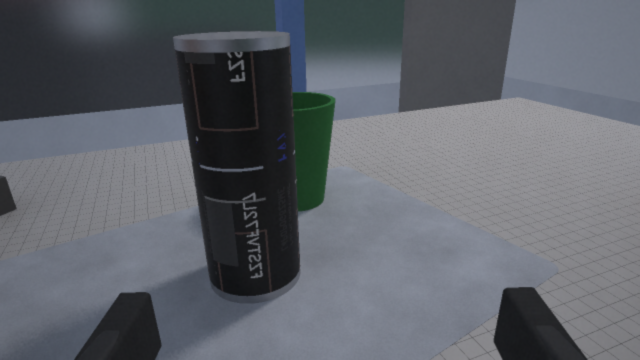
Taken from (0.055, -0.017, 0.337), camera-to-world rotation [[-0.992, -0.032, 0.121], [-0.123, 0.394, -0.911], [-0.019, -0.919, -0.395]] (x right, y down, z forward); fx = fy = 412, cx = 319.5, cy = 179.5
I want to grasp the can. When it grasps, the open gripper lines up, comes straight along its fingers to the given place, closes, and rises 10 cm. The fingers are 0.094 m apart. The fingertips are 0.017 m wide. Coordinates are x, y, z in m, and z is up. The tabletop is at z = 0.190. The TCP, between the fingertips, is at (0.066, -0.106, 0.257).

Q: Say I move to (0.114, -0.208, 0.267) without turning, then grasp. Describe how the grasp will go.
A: It's held firmly, and lifts cleanly.
